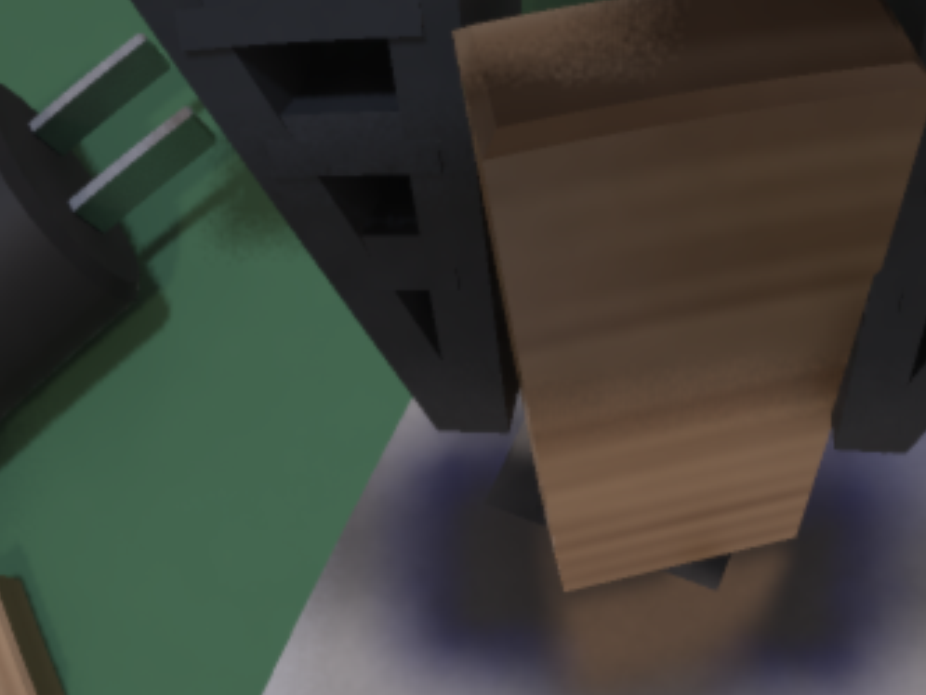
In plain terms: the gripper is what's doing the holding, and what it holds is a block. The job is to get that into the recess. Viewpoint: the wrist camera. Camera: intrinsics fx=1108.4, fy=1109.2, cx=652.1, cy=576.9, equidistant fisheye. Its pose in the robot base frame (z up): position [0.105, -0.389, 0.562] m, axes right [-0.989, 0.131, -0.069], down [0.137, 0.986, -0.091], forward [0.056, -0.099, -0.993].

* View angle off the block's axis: 23°
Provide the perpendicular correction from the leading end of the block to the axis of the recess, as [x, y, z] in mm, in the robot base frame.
[2.9, -2.4, -0.2]
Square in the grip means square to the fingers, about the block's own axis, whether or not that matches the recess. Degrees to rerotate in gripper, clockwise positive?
+17°
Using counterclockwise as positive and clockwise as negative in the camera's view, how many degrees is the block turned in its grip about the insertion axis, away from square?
+17°
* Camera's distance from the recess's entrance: 7.5 cm
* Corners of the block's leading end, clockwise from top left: (554, 511), (759, 464), (782, 534), (572, 584)
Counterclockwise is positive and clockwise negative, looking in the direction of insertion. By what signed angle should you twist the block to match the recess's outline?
-36°
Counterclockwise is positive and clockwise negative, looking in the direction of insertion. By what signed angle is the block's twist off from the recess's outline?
+36°
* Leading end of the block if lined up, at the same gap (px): (620, 494)
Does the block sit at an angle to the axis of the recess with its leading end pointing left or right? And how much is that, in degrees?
1° right
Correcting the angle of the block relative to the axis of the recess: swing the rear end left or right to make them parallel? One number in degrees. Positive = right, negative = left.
+1
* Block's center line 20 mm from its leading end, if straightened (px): (684, 372)
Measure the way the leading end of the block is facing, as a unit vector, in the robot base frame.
[0.11, 0.25, -0.96]
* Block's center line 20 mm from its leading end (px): (676, 366)
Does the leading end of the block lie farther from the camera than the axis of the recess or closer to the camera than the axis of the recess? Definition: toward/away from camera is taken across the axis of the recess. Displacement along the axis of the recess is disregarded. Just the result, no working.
Closer
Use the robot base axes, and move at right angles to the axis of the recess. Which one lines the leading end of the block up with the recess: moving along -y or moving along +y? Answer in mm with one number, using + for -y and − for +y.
+2
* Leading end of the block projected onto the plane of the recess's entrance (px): (668, 524)
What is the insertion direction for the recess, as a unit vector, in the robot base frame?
[0.13, 0.23, -0.96]
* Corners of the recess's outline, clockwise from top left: (530, 408), (756, 490), (716, 591), (483, 503)
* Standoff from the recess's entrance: 0 mm
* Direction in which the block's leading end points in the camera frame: [-0.01, 0.35, 0.94]
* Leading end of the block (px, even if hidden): (668, 522)
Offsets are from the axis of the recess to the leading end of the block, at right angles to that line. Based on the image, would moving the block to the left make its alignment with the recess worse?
No
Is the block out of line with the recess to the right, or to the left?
right
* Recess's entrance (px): (620, 496)
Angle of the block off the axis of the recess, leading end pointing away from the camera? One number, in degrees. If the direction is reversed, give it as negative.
-1
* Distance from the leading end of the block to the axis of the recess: 4 mm
